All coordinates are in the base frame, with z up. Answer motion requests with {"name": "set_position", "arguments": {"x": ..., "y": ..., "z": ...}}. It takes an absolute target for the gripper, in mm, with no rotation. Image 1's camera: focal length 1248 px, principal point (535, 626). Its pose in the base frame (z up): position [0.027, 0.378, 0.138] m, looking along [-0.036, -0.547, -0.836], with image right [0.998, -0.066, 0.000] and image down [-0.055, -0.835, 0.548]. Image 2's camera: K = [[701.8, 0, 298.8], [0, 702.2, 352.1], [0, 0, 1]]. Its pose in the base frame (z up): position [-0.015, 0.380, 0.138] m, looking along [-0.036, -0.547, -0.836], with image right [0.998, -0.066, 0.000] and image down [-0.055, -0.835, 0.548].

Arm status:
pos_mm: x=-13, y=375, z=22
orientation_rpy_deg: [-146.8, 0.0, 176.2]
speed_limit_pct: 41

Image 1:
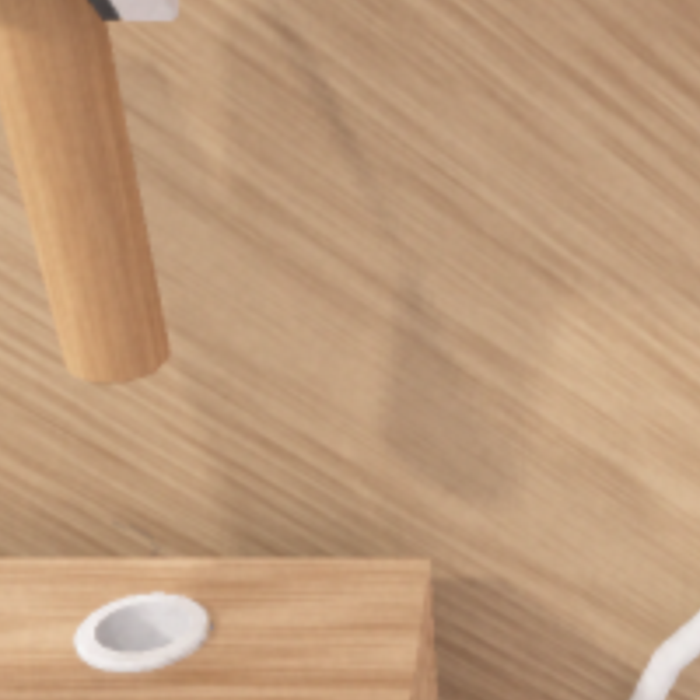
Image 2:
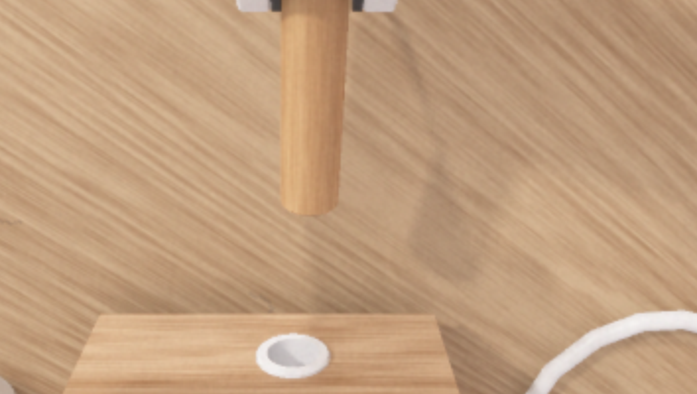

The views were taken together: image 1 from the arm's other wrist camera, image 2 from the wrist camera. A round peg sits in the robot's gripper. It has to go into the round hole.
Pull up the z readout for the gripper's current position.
22 mm

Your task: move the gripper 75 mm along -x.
{"name": "set_position", "arguments": {"x": -88, "y": 375, "z": 22}}

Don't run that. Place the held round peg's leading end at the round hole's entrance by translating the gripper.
{"name": "set_position", "arguments": {"x": -18, "y": 345, "z": 22}}
